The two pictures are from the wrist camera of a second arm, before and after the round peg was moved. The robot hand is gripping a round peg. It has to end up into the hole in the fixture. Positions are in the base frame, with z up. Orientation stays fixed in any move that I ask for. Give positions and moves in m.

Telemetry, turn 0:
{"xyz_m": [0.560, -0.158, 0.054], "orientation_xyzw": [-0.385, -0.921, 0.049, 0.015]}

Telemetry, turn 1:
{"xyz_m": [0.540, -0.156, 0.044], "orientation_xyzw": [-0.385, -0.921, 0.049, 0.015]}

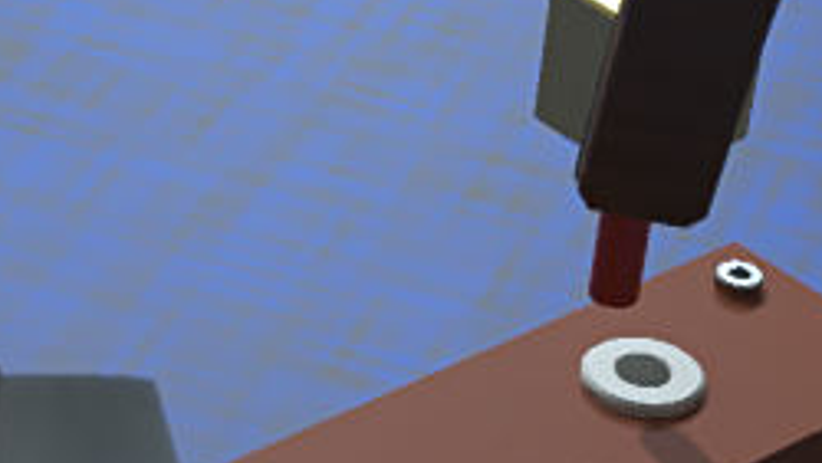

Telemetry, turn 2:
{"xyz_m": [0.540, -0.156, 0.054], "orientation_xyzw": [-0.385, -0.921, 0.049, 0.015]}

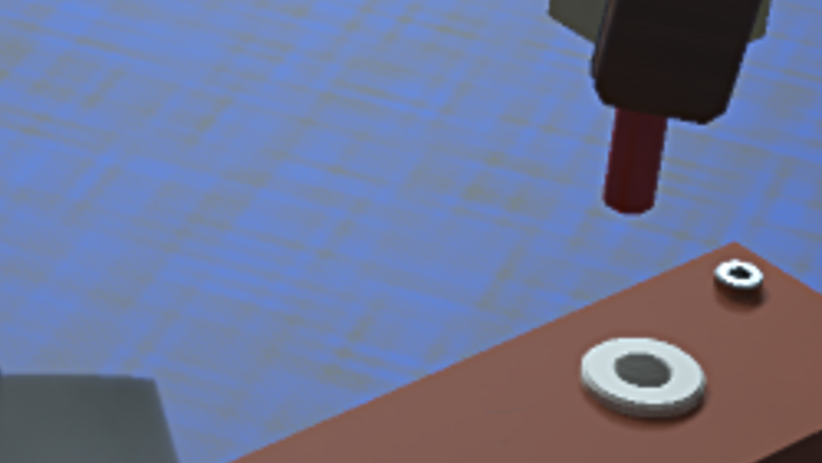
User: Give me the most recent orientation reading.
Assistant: [-0.385, -0.921, 0.049, 0.015]

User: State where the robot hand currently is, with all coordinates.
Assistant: [0.540, -0.156, 0.054]

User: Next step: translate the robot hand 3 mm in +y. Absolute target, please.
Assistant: [0.540, -0.153, 0.054]
